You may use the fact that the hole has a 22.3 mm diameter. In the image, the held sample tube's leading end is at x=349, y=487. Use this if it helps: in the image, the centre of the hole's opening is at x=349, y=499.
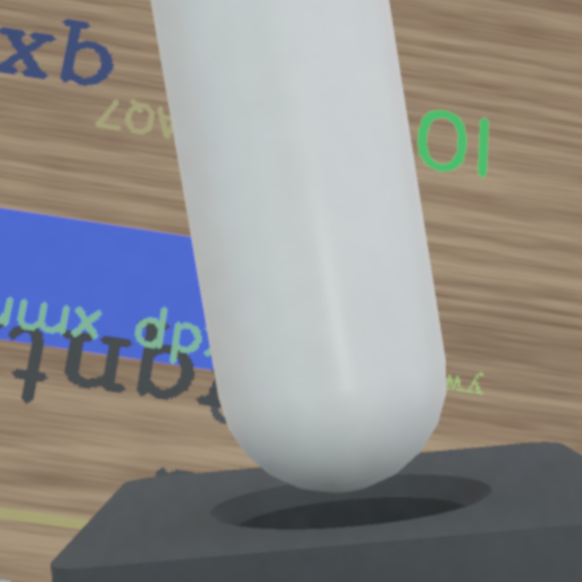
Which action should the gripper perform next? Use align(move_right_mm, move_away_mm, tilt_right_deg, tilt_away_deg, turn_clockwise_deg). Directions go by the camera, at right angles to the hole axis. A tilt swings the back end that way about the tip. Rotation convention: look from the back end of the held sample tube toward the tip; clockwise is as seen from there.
align(-0.1, 6.6, 4, 1, 0)
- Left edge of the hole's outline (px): x=231, y=509
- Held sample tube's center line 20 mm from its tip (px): x=312, y=263
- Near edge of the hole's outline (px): x=351, y=522
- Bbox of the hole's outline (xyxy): [231, 477, 469, 524]
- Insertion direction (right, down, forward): [0.10, 0.99, 0.06]
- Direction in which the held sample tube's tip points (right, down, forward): [0.17, 0.98, 0.07]
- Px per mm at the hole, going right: 10.7
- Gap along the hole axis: 2.2 mm
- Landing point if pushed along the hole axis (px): x=351, y=512
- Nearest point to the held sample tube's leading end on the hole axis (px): x=347, y=475
